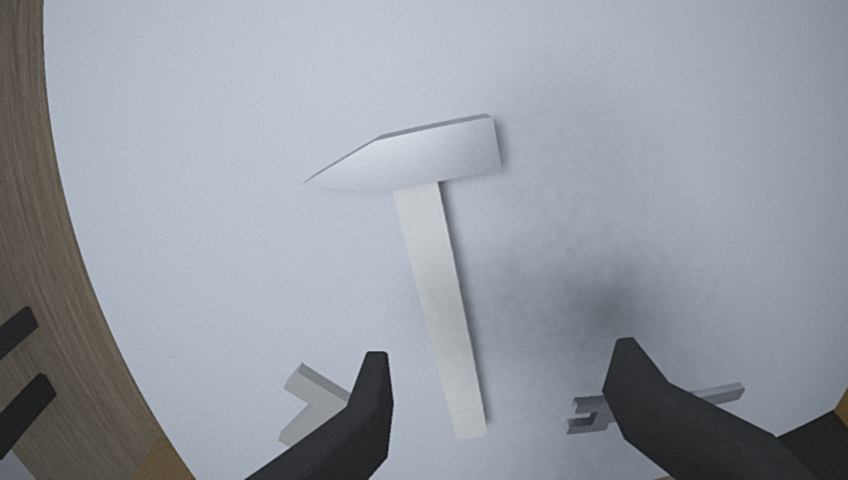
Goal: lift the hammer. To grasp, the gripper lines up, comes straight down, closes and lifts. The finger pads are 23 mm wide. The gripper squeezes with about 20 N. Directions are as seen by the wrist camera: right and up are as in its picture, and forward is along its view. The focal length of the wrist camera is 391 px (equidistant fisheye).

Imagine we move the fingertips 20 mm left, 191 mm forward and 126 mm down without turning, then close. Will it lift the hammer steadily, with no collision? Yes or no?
No

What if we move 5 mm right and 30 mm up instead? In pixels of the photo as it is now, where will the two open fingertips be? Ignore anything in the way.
[409, 279] and [629, 270]

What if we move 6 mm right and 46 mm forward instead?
[414, 341] and [573, 333]
